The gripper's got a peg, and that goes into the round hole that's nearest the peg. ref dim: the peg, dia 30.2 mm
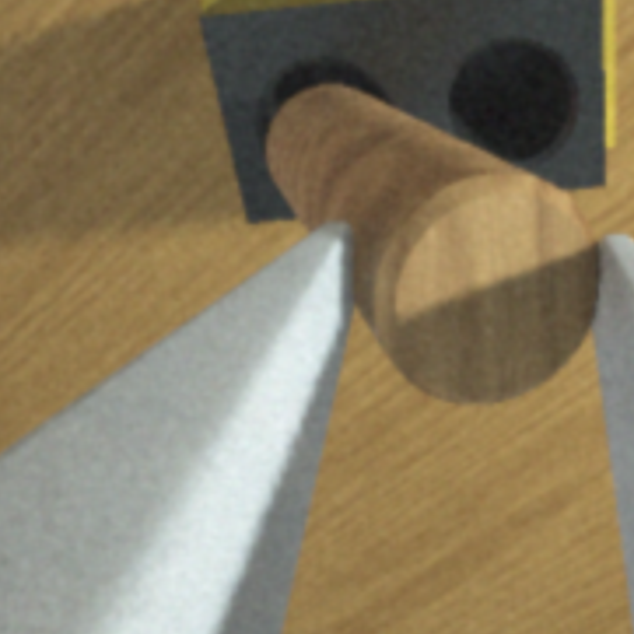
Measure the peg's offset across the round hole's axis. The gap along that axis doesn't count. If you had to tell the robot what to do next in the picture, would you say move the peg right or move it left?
I'd say move it left.
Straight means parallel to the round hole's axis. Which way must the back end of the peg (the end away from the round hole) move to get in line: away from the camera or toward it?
Away from the camera
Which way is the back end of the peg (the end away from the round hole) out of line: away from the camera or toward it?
Toward it
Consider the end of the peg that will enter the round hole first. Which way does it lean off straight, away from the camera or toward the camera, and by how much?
Away from the camera, 15°
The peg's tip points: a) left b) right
a
